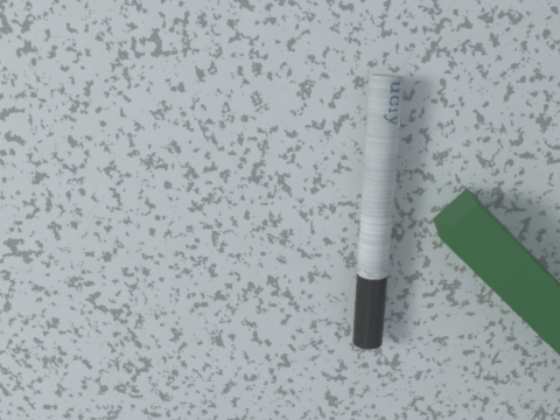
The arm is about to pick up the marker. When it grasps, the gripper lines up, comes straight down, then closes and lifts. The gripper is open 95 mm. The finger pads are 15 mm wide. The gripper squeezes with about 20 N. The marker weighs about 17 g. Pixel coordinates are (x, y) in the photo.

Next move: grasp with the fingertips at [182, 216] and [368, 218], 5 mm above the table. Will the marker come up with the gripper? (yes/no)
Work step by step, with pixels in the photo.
Way in: a finger hits the marker at [375, 235].
Answer: no
